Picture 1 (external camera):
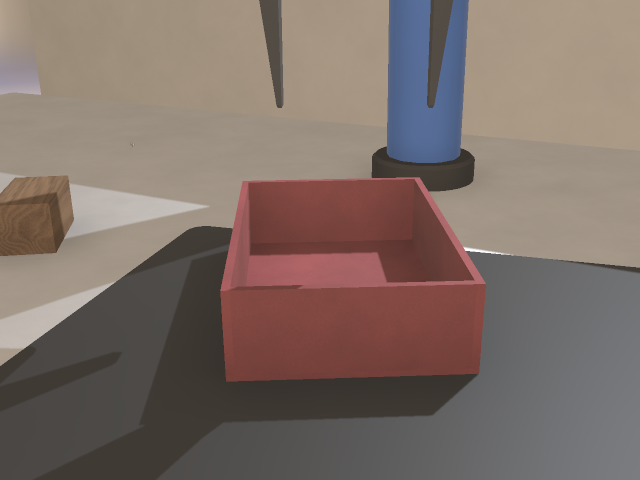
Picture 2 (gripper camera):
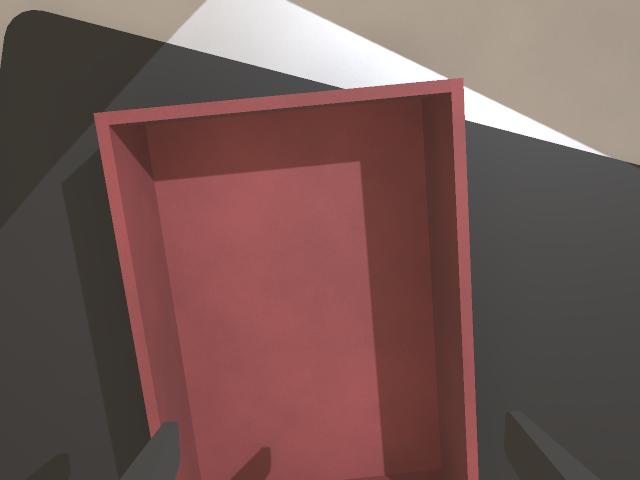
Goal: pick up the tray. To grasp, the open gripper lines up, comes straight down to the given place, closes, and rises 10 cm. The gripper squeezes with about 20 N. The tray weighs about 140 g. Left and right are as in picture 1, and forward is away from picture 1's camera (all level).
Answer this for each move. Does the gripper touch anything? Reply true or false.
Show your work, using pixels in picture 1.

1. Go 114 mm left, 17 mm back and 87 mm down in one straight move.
Path of the gripper's tip: [354, 106] to [146, 273]
Height above the table: 108 mm to 21 mm
After 126 mm, a finger hits the tray at [238, 234].
Answer: true
